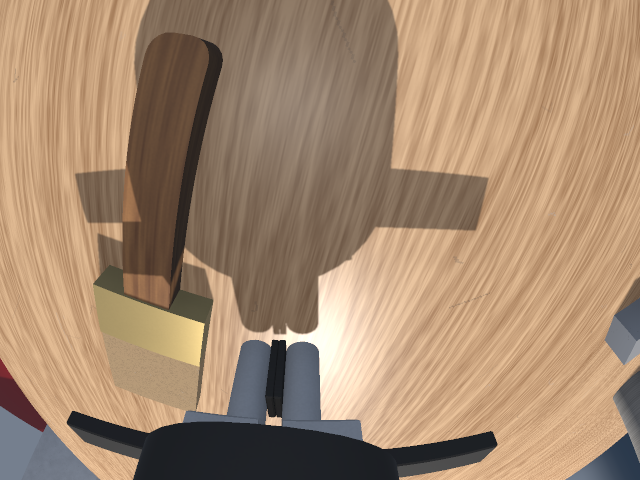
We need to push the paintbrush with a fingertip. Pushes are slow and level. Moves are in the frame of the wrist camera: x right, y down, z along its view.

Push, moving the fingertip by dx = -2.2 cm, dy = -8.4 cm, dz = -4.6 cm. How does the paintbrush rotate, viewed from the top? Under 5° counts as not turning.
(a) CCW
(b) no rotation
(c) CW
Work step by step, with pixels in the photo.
The push goes from (279, 351) to (173, 78).
In the photo, it goes mostly up.
The center of mass is at (152, 305).
The push's line passes right of the center of mass.
Pushing up, right of the center of mass, turns it counterclockwise.
Answer: a

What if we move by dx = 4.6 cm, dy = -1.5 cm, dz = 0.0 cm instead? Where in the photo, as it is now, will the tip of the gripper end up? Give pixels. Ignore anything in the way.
(400, 311)
